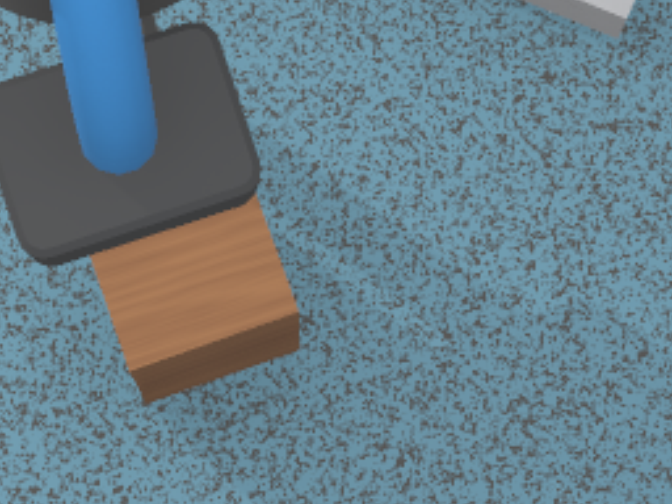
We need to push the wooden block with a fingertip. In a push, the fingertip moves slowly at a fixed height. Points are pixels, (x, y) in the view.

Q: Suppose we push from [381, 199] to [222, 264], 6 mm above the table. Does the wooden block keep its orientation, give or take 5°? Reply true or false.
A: false

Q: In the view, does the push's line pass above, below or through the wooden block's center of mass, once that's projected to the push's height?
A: Above it

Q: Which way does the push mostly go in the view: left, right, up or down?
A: left
